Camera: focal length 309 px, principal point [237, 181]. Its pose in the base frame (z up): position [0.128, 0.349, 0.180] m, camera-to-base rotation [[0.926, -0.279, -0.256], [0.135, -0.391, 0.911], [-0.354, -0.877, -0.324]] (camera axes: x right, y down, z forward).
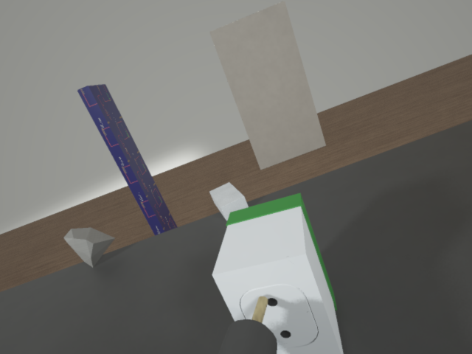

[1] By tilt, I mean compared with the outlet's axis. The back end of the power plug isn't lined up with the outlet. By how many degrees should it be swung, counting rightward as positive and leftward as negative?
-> +9.5°

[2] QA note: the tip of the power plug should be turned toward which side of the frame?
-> Left

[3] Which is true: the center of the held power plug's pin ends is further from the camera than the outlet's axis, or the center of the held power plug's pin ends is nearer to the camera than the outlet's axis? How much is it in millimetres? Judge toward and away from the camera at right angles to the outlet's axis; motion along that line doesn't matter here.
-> 1.9 mm nearer

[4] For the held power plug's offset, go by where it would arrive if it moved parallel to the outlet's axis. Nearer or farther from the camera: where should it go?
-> farther

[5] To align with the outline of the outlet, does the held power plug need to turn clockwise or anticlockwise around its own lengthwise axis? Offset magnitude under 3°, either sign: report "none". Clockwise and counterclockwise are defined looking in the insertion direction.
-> Anticlockwise

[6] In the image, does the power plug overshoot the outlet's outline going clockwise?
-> Yes.

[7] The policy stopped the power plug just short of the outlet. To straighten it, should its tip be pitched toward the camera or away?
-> Its tip should be pitched away from the camera.

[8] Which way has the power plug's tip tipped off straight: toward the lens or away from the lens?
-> Toward the lens, by 2.5°.

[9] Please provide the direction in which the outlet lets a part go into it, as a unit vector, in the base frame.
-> [0.00, 1.00, 0.00]

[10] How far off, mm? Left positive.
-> 6.9 mm

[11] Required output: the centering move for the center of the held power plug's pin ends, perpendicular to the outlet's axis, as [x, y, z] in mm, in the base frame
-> [5.8, 0.0, -4.2]

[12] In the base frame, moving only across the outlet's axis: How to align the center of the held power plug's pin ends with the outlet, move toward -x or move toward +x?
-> +x

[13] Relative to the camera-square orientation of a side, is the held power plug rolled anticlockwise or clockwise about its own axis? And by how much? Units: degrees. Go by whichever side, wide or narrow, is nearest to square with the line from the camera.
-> 10.0° anticlockwise

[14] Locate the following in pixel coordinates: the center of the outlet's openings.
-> [279, 318]

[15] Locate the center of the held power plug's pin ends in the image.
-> [263, 315]

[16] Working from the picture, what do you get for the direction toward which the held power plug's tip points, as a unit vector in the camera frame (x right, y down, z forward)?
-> [0.30, -0.42, 0.86]

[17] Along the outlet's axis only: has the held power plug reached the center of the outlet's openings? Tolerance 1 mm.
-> Yes

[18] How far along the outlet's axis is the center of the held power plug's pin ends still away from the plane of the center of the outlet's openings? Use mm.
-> 0.8 mm

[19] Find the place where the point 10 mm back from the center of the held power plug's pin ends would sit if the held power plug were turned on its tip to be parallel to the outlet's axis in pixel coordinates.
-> [261, 334]
